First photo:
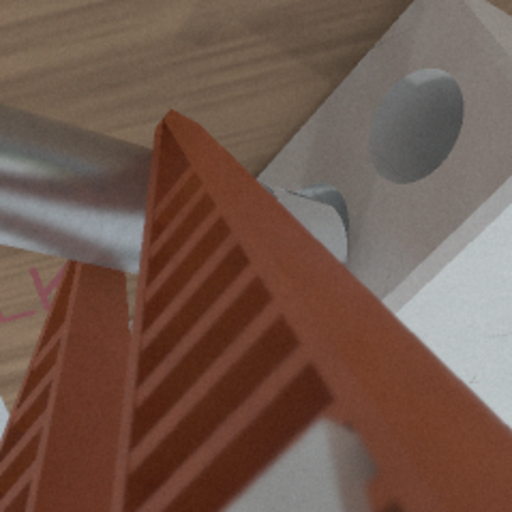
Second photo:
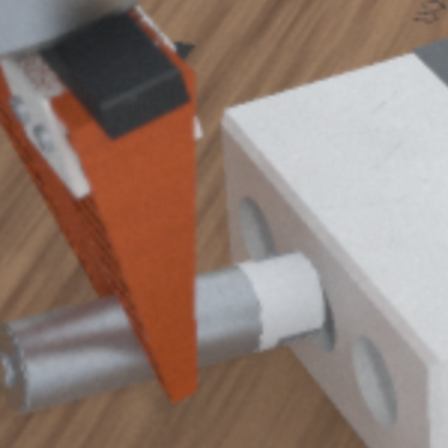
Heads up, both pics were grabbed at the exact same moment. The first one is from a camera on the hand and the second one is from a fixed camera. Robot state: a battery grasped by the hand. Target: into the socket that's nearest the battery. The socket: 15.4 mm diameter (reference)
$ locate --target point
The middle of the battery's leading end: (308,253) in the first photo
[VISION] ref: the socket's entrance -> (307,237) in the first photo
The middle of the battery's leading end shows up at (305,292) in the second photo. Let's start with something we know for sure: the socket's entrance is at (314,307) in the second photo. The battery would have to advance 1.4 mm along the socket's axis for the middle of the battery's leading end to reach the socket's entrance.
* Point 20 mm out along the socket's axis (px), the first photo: (188,190)
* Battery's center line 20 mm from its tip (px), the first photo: (188,222)
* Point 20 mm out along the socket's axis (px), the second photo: (200,347)
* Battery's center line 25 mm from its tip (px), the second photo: (162,329)
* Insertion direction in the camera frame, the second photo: [0.84, -0.26, 0.48]
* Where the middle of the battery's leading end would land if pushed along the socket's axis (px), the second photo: (313,290)
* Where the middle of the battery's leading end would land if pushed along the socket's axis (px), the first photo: (316,256)
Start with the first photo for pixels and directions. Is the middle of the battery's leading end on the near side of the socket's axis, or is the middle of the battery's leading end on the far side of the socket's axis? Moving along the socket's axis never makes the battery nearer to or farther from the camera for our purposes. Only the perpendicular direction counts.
Near side
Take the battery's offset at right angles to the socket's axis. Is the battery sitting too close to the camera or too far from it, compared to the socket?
Too close
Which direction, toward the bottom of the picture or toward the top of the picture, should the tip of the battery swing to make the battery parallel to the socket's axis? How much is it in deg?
5 degrees down
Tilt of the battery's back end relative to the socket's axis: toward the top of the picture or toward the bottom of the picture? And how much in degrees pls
5 degrees down
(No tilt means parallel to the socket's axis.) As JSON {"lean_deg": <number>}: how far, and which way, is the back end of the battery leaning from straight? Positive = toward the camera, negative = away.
{"lean_deg": 5}
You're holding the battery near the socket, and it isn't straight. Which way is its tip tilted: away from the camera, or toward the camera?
away
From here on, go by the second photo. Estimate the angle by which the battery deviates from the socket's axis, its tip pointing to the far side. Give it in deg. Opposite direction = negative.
5
